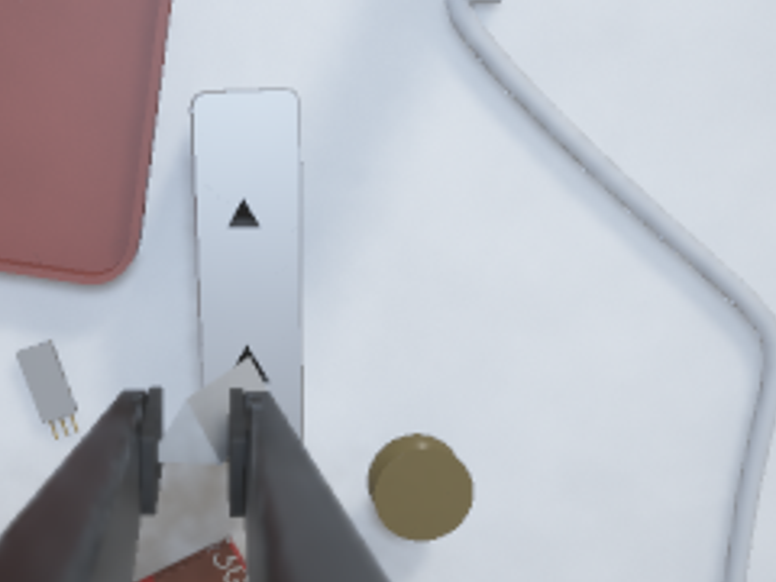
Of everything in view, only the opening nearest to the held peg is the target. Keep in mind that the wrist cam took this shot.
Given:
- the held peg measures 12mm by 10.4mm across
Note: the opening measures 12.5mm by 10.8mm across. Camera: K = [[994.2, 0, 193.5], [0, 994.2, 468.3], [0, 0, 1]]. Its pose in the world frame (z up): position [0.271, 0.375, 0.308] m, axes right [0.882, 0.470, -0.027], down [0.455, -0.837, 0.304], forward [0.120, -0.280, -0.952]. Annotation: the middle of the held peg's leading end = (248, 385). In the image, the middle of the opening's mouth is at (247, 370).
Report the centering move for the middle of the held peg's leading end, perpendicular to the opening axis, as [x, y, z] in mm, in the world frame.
[1.6, -2.1, 0.0]

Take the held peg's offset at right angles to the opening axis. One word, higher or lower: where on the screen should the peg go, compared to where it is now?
lower

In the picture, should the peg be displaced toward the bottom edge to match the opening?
Yes

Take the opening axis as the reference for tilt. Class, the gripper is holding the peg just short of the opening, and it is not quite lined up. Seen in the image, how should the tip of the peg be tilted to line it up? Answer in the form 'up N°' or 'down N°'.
up 6°

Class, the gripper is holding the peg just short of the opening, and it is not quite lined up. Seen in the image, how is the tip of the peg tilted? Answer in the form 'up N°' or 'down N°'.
down 6°

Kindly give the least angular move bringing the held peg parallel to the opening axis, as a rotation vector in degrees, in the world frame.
[2, 11, 0]

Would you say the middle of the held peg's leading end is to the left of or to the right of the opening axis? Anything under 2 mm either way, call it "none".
none

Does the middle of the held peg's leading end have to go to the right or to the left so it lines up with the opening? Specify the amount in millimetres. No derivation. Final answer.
0.4 mm right

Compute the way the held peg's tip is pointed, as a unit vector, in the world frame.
[0.19, -0.03, -0.98]

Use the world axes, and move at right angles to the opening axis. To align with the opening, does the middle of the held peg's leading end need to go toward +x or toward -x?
+x

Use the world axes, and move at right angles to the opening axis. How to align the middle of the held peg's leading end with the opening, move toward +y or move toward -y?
-y

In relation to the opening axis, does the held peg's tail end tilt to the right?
No
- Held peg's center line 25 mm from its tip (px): (234, 398)
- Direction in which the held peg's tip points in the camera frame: [0.18, -0.19, 0.97]
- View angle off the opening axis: 12°

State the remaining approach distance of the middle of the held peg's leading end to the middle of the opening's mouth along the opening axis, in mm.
Can't tell exactly from nearly end-on: about 15 to 43 mm. A look from the side would help.
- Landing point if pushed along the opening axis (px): (246, 361)
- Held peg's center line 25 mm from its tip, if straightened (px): (251, 411)
